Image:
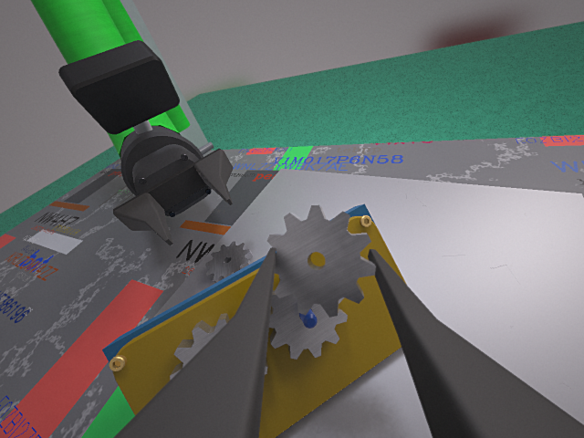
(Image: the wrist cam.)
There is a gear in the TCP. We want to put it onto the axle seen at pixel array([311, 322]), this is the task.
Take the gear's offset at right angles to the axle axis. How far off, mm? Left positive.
-1 mm
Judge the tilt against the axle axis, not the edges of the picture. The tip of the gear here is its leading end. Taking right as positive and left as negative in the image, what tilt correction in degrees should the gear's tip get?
-23.8°
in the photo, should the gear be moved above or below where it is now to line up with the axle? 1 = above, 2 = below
2
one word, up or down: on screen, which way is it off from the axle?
up
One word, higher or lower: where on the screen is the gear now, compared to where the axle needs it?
higher
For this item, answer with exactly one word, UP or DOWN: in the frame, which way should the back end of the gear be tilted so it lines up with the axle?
UP
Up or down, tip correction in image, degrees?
Down 2.0°
